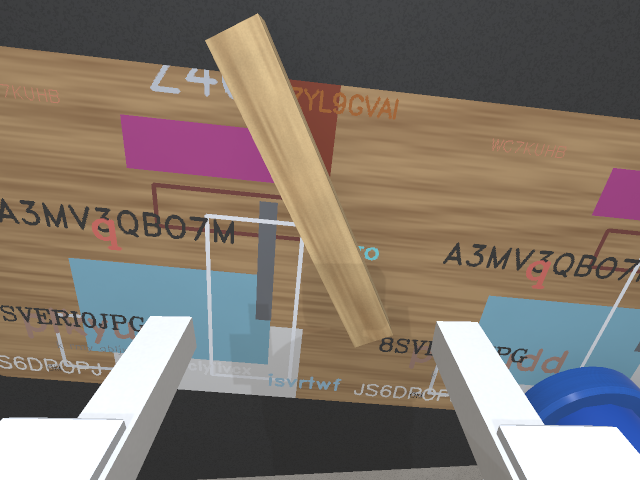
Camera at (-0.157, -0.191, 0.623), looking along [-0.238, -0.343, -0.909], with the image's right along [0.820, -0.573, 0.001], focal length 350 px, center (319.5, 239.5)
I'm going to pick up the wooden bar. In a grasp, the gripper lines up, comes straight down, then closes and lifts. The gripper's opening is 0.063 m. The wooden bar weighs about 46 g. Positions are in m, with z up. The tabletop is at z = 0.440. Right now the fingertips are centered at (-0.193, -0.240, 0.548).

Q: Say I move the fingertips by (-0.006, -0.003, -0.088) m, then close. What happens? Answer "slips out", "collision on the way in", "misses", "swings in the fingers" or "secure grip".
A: misses

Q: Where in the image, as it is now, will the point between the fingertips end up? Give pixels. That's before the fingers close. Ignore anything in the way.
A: (310, 226)

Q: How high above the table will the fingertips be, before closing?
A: 0.020 m
